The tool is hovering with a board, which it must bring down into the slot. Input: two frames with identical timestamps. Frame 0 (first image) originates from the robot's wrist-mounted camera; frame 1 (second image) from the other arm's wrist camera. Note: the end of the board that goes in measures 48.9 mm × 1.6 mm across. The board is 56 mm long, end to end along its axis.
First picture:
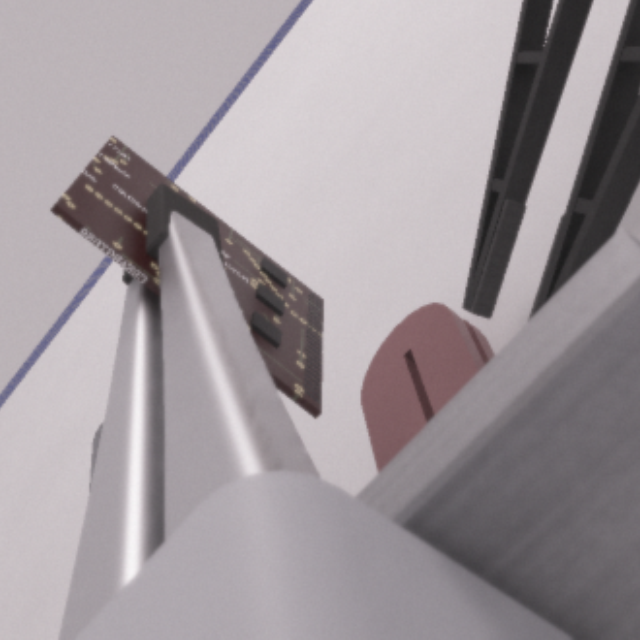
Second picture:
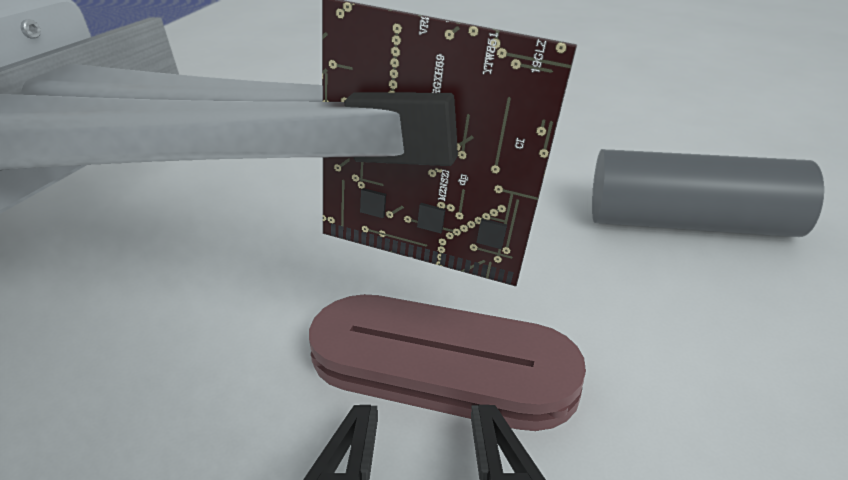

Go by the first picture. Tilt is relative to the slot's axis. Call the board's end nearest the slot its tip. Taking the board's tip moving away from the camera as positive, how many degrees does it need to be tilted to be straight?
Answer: 6°

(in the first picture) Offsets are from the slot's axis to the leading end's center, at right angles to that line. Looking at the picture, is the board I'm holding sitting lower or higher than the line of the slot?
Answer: lower

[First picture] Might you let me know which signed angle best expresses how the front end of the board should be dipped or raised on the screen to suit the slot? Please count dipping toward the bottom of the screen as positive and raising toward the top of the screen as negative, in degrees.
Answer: -2°

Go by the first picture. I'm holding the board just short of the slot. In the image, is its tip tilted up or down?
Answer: Down

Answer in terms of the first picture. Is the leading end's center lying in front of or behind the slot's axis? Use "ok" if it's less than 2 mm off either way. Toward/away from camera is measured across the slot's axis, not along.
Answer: in front
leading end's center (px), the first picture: (320, 352)
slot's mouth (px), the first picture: (429, 414)
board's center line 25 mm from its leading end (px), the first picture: (214, 269)
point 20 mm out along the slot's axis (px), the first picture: (347, 355)
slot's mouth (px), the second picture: (438, 345)
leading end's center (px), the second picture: (417, 258)
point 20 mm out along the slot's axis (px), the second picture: (438, 284)
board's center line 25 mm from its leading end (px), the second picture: (427, 165)
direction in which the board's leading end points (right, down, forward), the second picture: [-0.10, 0.81, 0.58]
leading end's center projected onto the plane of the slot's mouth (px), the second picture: (419, 339)
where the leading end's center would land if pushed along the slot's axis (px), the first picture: (432, 432)

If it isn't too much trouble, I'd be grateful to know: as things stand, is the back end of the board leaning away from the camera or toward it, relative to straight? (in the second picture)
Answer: Toward

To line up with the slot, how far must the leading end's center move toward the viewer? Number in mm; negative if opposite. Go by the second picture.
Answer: 2.2
